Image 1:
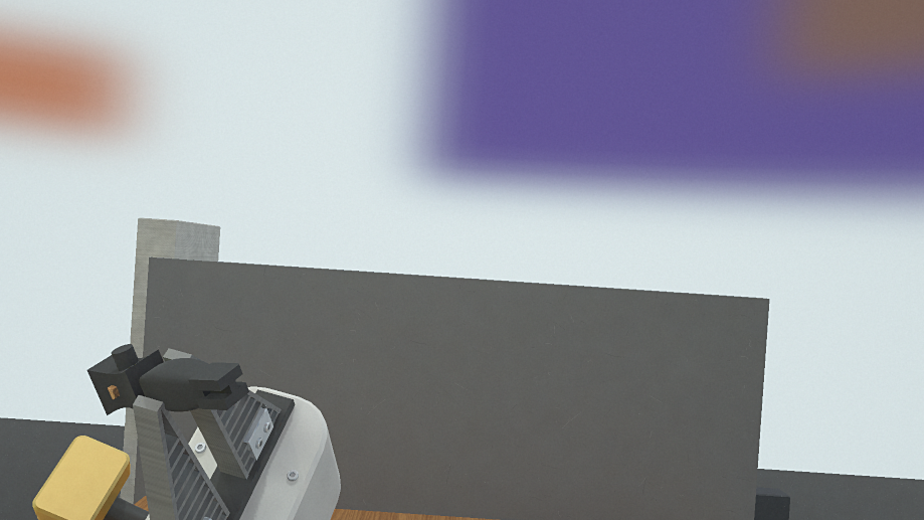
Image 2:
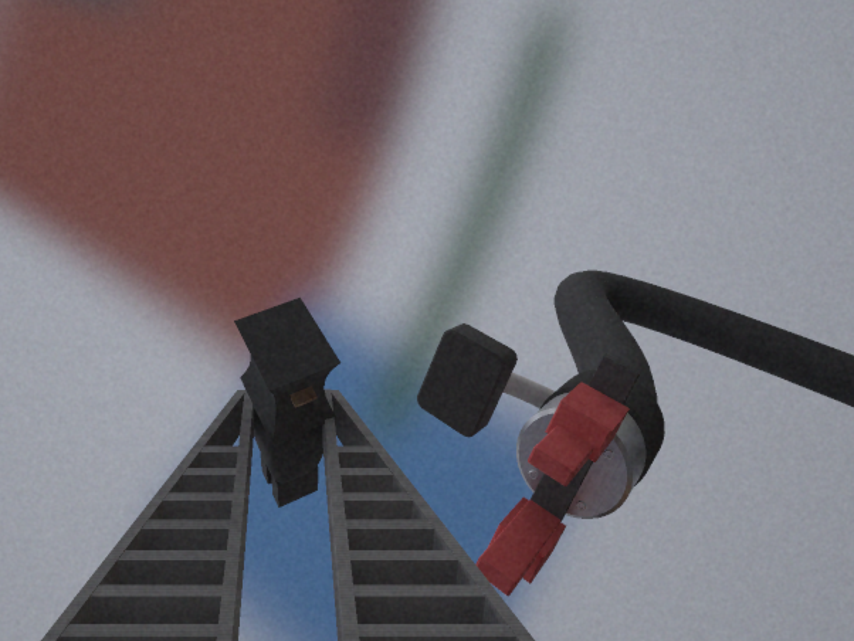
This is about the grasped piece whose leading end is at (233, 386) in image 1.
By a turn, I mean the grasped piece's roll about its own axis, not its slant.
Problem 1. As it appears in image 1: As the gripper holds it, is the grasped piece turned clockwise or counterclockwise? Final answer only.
clockwise
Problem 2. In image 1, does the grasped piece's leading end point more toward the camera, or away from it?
toward
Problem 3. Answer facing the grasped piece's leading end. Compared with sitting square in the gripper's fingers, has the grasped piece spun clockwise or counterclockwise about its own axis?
clockwise
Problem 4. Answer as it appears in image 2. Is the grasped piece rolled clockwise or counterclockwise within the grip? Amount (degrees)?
25° counterclockwise
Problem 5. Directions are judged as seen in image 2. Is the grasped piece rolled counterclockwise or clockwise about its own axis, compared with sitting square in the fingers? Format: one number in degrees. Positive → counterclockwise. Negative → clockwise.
25
